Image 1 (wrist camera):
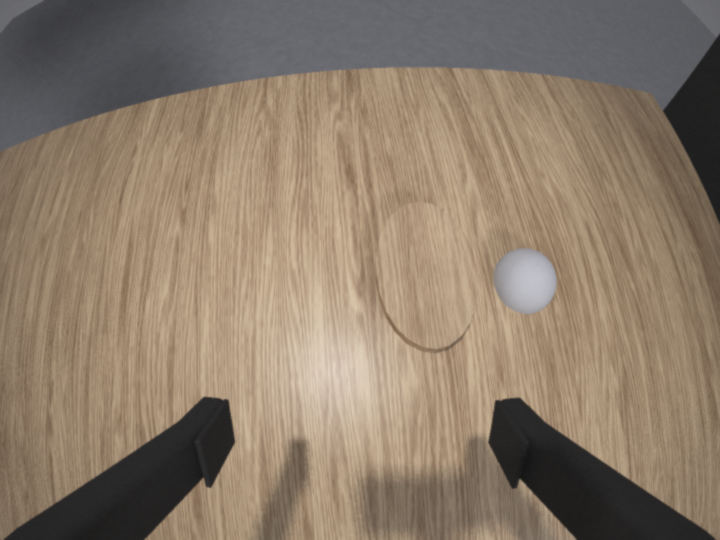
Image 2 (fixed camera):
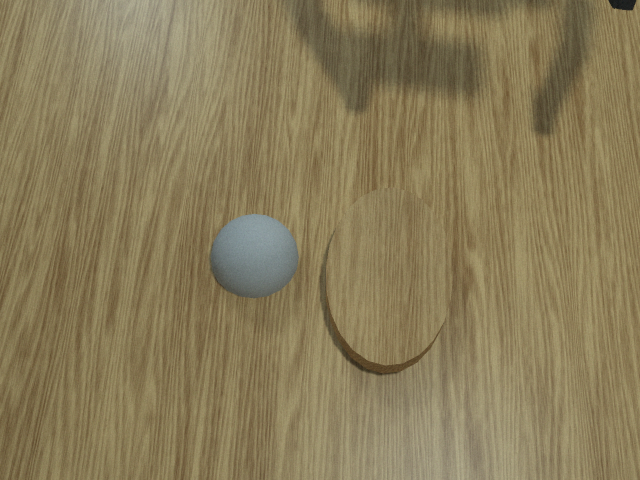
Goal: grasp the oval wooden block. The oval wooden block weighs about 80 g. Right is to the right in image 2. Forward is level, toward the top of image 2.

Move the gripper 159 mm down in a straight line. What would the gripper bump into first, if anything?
The table
